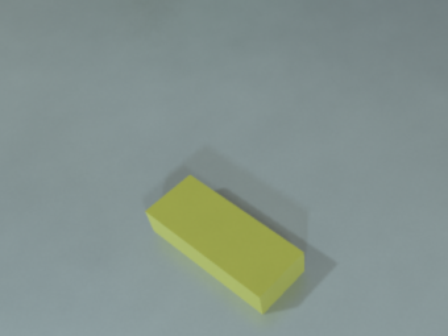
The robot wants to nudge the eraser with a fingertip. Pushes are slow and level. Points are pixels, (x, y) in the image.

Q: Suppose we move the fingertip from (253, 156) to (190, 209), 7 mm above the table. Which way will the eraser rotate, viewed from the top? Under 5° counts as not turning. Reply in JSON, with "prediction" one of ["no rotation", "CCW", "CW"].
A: {"prediction": "CCW"}
